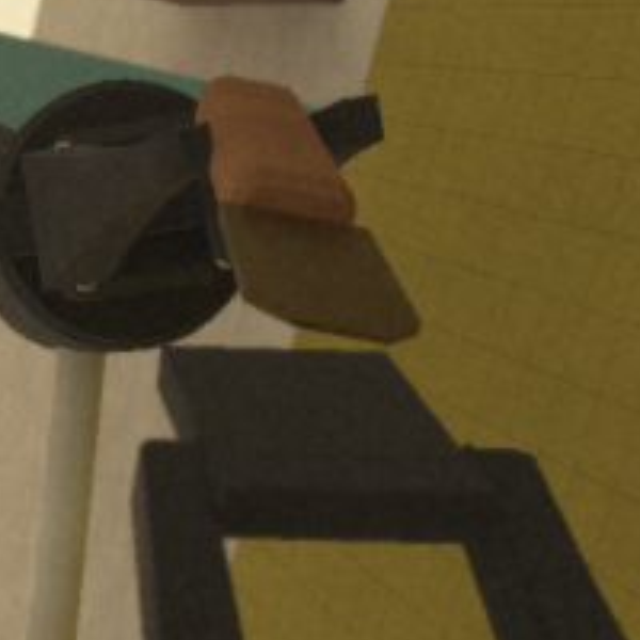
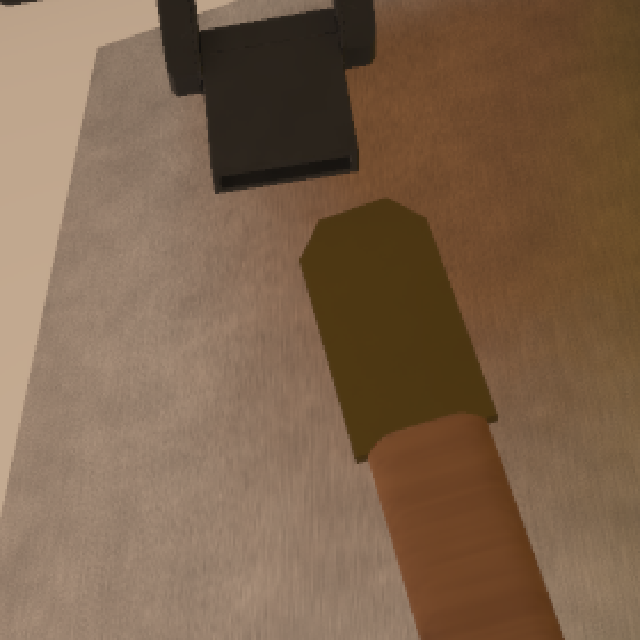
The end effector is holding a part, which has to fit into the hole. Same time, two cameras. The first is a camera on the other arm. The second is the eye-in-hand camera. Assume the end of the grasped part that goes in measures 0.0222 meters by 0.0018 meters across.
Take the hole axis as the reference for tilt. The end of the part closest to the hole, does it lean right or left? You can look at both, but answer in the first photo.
It leans left.
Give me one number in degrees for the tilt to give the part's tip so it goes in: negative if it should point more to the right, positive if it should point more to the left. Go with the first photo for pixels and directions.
-6°
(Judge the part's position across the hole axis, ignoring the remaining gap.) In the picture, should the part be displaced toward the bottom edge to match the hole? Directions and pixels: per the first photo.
Yes
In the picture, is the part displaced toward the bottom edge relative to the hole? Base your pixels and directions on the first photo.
No
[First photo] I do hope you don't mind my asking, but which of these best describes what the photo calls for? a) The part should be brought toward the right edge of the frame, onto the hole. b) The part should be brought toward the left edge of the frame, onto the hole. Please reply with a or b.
b
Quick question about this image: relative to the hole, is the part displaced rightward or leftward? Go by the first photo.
It's displaced rightward.
